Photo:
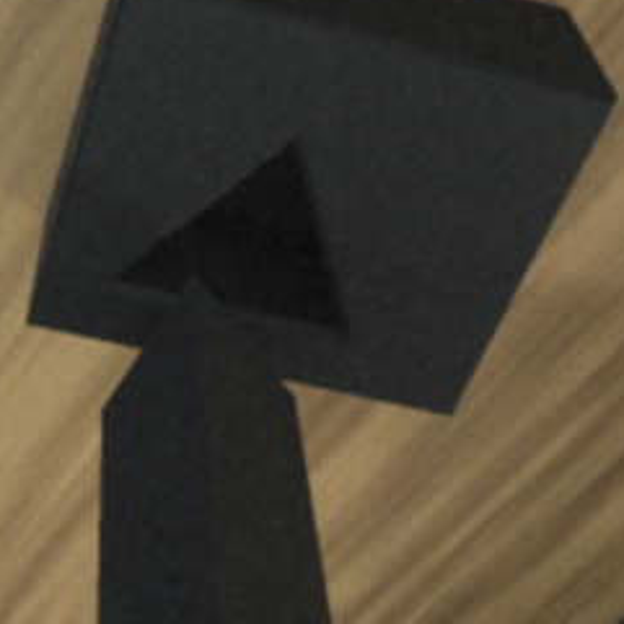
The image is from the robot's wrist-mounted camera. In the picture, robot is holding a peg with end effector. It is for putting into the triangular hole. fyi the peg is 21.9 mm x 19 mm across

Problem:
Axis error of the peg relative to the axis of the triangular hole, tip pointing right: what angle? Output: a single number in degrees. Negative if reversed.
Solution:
-3
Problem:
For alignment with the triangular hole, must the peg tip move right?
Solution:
Yes
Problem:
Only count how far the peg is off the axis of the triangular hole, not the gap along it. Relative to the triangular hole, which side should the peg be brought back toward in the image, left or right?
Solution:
Right
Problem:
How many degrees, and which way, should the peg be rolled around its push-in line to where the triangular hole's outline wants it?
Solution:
18° clockwise.
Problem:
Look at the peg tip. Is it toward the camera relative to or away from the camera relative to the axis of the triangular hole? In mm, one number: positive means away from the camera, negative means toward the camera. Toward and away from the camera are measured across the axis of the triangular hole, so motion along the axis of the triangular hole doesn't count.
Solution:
+10.7
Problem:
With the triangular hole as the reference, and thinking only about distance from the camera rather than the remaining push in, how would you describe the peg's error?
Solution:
Further from the camera than the target
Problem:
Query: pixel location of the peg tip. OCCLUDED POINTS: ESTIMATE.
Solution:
(196, 354)
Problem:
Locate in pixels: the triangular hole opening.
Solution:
(249, 258)
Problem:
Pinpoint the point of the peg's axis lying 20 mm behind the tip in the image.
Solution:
(207, 505)
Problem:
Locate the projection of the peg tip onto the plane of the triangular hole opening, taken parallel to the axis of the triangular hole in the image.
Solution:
(196, 334)
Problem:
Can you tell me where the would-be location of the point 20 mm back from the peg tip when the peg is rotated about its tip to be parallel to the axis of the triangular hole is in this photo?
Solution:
(195, 503)
